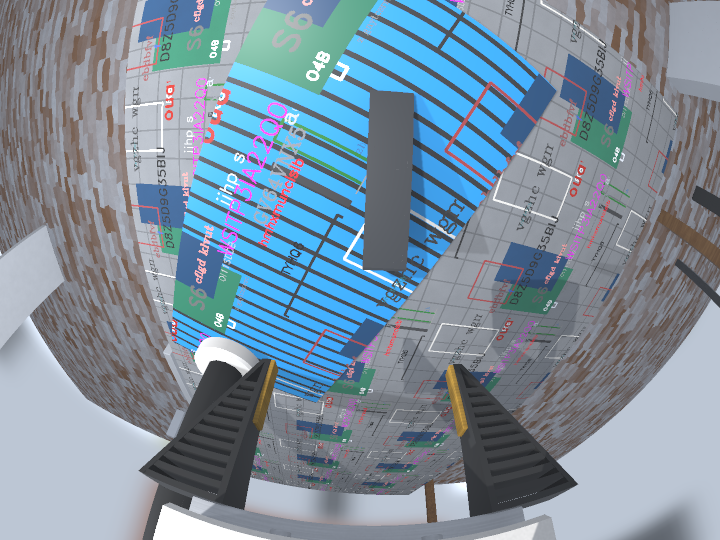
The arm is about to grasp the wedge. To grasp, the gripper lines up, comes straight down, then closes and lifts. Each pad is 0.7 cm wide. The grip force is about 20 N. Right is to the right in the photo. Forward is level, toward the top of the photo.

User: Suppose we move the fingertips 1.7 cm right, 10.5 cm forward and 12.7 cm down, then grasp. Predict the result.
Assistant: The fingers miss it, and close on air.
